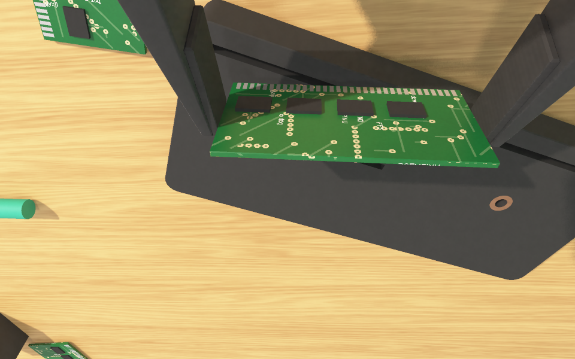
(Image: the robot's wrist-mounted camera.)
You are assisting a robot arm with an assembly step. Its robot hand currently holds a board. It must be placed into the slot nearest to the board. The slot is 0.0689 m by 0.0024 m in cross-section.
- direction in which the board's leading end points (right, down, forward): [0.06, -0.66, 0.75]
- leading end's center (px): (344, 88)

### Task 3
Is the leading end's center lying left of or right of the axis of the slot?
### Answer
right
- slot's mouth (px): (318, 83)
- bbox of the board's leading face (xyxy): [237, 82, 454, 94]
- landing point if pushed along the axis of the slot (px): (344, 83)

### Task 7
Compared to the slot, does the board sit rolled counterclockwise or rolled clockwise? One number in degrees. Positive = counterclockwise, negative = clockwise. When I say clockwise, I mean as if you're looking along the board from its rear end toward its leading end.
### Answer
18
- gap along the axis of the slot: 3 mm
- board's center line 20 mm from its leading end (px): (348, 124)
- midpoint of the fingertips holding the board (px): (347, 123)
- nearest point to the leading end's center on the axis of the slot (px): (318, 87)
